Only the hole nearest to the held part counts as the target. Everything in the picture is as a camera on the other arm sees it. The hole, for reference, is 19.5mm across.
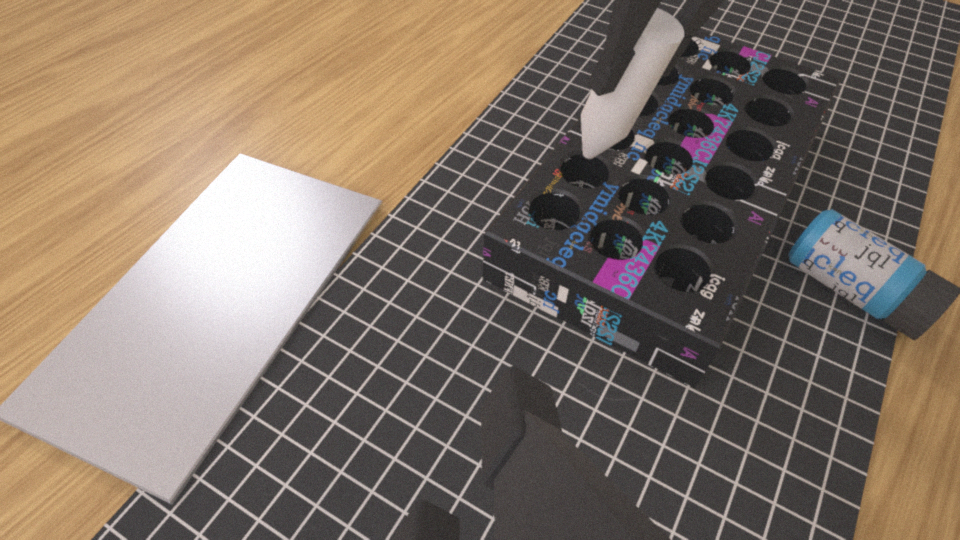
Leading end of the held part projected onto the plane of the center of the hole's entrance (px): (585, 168)
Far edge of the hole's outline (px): (588, 152)
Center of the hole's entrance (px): (585, 168)
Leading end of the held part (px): (588, 154)

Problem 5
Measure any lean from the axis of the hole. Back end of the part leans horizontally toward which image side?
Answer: Right

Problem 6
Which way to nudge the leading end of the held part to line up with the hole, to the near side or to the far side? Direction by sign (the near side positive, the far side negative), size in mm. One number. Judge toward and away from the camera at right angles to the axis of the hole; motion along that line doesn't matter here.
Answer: 0

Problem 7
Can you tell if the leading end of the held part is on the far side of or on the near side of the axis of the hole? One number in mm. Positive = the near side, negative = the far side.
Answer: 0
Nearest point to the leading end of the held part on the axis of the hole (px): (588, 154)
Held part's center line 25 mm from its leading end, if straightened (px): (599, 102)
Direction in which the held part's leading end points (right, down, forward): [-0.22, 0.55, 0.81]
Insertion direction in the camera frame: [-0.02, 0.60, 0.80]
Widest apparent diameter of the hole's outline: 49 px
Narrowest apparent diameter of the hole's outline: 34 px
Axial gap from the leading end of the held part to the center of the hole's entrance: 8 mm
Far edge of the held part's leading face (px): (589, 150)
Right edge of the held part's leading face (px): (594, 156)
